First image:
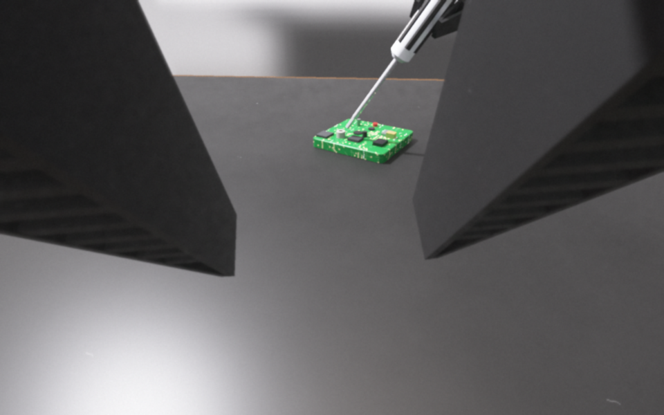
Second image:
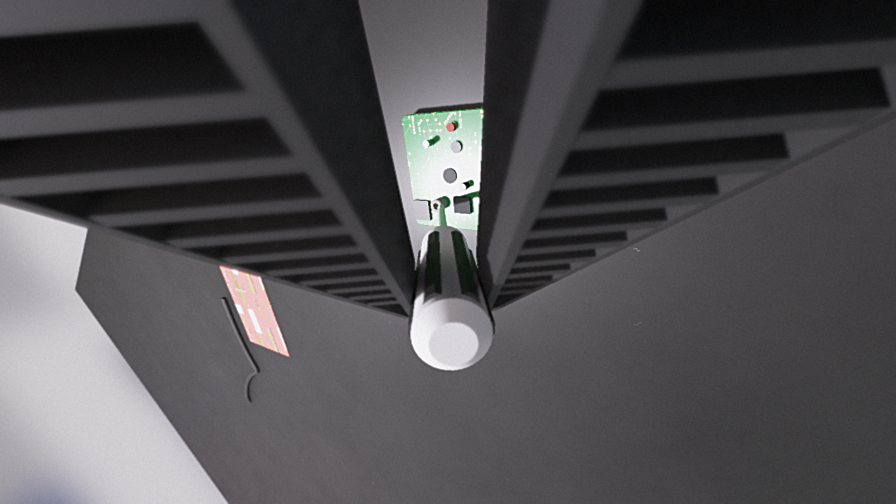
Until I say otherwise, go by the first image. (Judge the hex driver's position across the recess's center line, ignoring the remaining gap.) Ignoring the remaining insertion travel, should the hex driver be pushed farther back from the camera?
Yes.

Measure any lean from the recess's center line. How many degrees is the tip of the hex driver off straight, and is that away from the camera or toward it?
14°, away from the camera

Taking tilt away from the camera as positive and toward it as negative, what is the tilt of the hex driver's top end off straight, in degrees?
-14°

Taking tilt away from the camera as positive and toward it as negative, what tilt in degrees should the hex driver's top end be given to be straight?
+14°

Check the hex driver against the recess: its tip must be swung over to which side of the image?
Right

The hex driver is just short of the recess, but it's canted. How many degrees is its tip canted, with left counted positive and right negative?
+31°

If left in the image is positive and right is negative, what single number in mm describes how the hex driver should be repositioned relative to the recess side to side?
+4.9 mm
